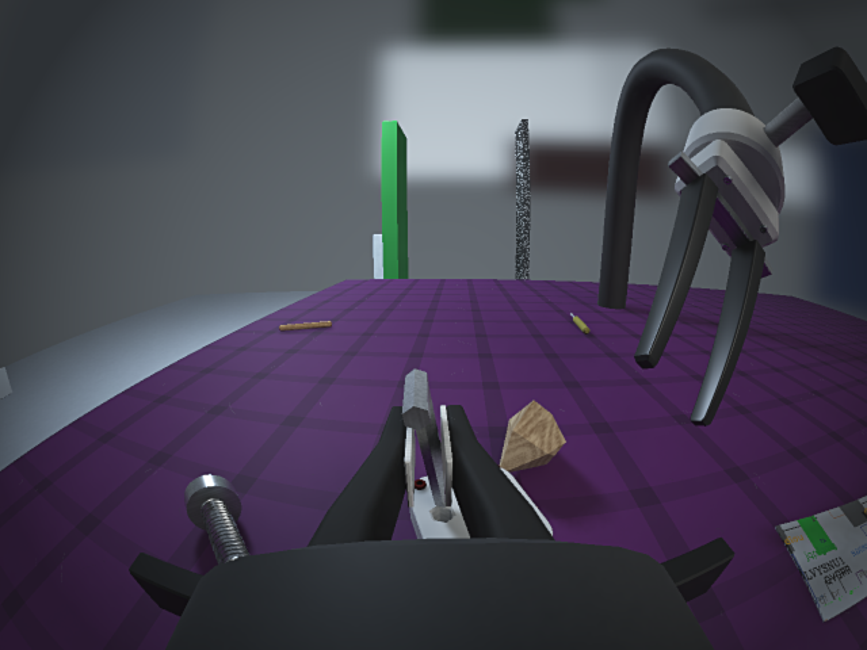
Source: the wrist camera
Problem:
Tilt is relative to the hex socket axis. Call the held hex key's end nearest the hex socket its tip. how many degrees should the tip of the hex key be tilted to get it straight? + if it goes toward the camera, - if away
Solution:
+3°
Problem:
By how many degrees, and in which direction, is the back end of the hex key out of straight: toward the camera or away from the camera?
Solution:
3°, toward the camera
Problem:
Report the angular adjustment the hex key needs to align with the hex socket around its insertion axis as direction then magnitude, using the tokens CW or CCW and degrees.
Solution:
CCW 14
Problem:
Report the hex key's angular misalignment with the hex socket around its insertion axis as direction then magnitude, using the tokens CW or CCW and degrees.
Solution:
CW 14
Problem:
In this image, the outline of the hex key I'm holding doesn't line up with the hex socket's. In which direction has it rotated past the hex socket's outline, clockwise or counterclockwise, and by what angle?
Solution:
Clockwise, 14°.
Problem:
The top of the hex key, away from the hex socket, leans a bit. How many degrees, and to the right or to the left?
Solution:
9° to the left
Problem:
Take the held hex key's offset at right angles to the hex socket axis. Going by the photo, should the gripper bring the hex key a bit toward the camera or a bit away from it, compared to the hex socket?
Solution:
A bit toward the camera, 3 mm.
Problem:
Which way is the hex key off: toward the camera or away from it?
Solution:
Away from the camera, 3 mm.
